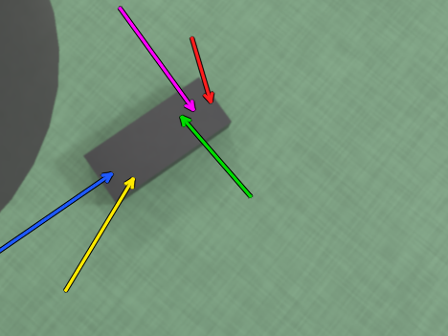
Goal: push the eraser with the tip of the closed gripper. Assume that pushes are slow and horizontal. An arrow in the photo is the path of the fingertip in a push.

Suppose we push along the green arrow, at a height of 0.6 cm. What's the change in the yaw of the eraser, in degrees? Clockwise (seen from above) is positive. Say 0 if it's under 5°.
-33
